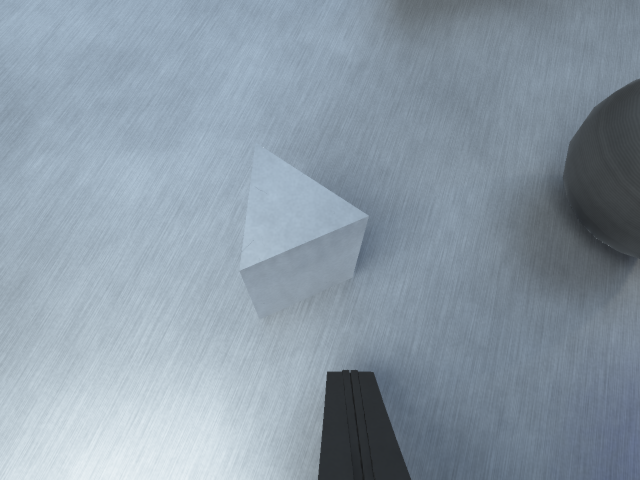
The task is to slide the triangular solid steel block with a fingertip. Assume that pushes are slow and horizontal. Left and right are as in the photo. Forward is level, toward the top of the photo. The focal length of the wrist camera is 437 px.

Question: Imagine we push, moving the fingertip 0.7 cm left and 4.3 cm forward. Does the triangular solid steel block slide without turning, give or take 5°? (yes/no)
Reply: no

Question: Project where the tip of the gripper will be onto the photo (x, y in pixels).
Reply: (320, 230)

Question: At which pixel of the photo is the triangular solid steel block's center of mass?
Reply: (291, 243)

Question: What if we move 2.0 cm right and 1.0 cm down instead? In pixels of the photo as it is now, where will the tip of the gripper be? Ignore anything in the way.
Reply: (416, 387)
